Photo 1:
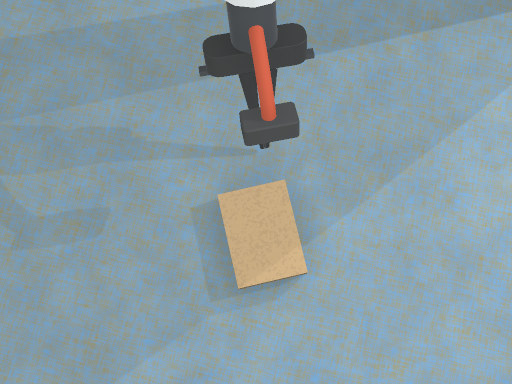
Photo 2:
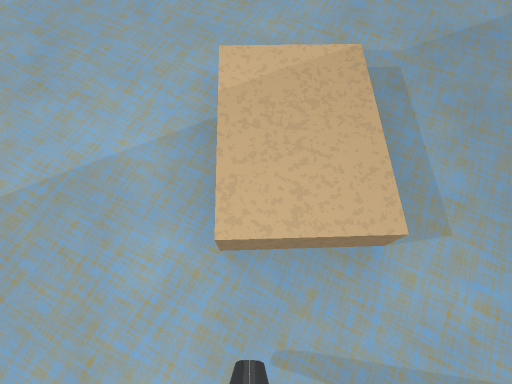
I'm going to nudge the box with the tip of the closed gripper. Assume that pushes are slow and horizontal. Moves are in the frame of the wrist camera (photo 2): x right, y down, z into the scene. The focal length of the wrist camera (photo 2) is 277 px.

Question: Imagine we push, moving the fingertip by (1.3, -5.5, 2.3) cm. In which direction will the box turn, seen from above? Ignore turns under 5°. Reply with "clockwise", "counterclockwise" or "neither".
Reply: neither
